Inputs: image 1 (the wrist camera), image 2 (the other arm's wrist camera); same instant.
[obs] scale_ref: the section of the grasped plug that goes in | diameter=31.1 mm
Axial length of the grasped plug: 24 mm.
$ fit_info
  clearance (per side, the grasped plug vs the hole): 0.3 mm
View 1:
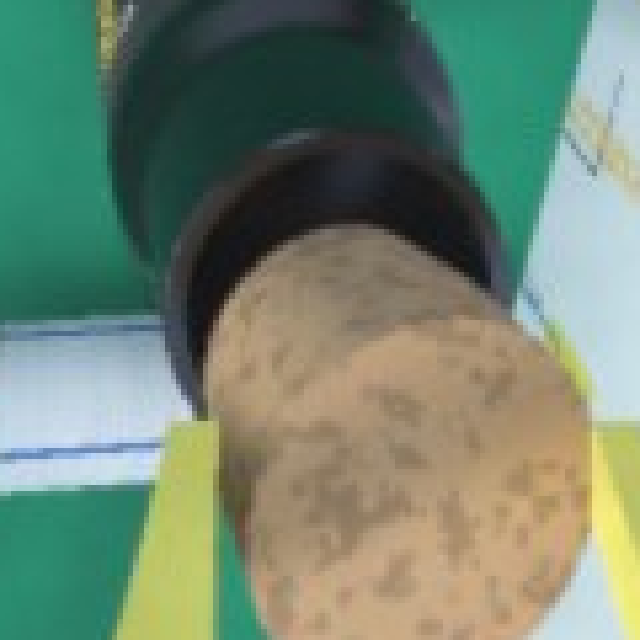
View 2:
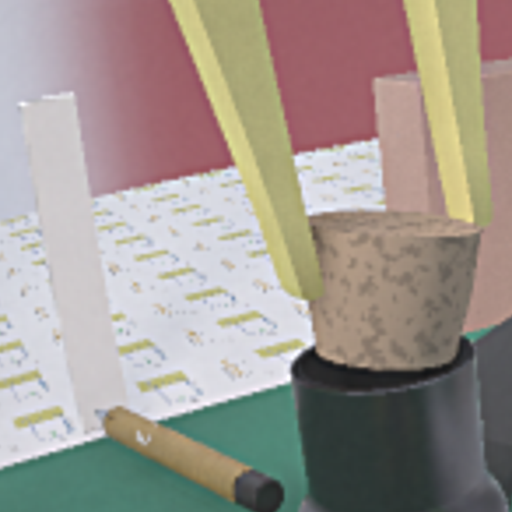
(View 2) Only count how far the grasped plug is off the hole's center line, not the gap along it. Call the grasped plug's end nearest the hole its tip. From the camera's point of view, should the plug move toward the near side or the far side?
Toward the far side.

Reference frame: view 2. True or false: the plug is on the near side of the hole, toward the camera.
True

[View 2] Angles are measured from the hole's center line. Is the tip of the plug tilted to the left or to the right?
The tip is tilted to the left.

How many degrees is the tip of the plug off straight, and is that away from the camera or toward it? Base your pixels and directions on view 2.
5°, toward the camera
